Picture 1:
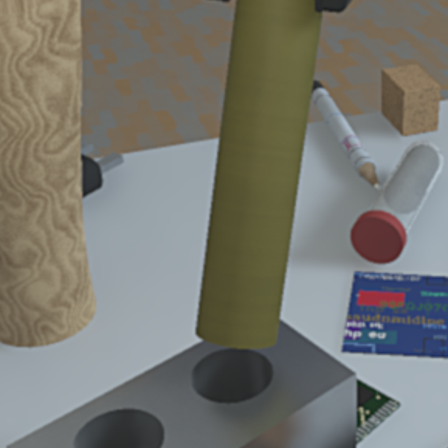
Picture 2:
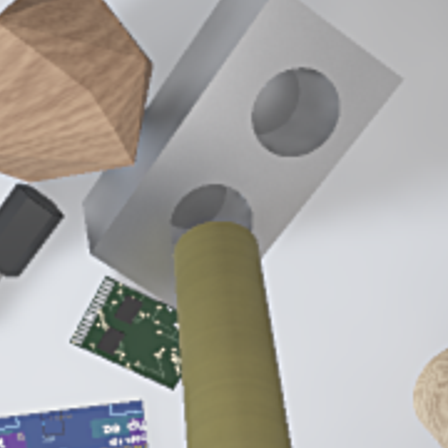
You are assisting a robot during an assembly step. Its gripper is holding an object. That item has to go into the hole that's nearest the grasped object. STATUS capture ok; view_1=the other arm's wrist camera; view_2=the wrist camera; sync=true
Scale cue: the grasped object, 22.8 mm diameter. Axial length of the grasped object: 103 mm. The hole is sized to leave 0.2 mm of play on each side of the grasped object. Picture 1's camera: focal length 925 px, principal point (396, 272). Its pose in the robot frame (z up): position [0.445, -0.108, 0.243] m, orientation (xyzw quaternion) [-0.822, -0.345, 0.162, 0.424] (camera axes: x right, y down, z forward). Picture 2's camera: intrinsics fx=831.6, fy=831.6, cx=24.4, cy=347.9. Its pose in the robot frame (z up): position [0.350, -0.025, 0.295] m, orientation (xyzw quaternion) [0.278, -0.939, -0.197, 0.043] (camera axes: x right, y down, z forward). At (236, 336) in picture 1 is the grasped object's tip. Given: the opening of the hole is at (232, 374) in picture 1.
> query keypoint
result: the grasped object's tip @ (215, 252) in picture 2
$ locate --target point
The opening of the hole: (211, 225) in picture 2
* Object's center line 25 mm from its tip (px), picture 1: (247, 250)
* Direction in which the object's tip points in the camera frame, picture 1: [-0.16, 0.97, 0.18]
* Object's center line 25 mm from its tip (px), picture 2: (223, 320)
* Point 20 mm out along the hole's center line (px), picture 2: (225, 245)
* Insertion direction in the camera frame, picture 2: [0.03, -0.39, 0.92]
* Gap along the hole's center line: 9.8 mm
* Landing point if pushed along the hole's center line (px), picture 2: (209, 242)
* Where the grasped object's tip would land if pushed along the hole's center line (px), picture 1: (238, 362)

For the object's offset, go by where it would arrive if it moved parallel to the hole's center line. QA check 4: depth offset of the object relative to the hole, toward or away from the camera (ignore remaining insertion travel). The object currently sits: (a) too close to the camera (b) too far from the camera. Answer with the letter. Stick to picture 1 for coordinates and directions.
b

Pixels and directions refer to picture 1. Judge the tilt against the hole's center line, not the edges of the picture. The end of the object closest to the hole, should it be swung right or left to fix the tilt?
It should be swung right.

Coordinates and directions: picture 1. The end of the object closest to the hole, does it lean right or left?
It leans left.

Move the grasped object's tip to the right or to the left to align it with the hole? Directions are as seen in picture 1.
Left

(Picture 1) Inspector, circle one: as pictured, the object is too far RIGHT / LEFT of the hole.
Right

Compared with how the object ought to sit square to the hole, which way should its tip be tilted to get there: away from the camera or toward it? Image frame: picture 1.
Away from the camera

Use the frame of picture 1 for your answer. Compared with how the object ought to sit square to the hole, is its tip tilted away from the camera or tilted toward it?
Toward it

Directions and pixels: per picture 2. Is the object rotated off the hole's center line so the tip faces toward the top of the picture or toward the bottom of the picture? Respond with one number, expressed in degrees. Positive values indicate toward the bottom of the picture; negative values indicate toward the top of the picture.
-26

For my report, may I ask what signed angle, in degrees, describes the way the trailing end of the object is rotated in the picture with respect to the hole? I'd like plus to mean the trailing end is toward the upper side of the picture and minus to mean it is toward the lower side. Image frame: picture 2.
-26°

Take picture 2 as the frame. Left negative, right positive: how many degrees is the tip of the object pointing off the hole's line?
2°
